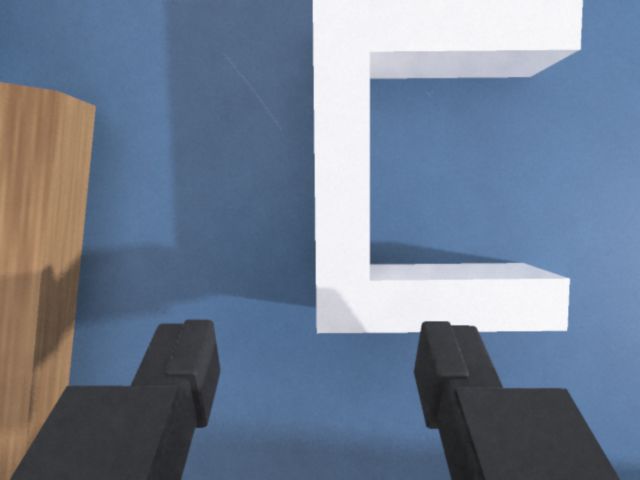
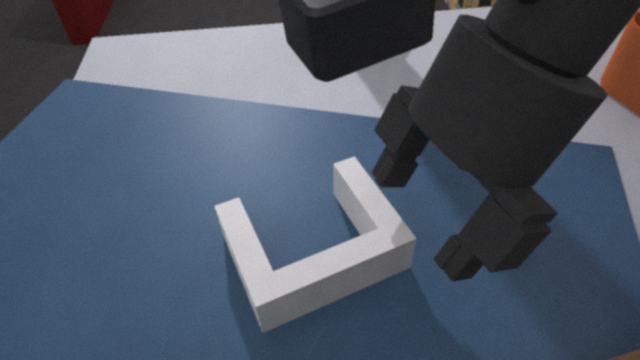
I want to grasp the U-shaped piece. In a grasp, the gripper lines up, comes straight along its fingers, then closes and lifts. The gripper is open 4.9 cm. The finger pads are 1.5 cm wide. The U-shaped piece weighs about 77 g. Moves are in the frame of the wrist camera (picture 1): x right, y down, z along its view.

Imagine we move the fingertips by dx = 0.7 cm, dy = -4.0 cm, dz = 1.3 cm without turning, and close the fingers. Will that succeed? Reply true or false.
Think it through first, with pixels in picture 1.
Open fingertips: (253, 191) and (431, 192)
Their height above the table: 2.8 cm
Way in: clear.
The fingers overlap it by 0.4 cm from their tips.
Width at the pads: 1.4 cm
Once gripped, the pads press on it head-on.
Weight: about 77 g
Center of mass: (403, 171)
The pads can hold that.
Answer: true

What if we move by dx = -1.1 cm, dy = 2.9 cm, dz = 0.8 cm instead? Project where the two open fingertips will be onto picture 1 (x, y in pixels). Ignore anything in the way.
(182, 450) and (369, 451)

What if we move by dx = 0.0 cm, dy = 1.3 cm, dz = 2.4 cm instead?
(236, 369) and (399, 370)

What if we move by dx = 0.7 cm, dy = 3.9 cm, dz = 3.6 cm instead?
(263, 440) and (413, 440)
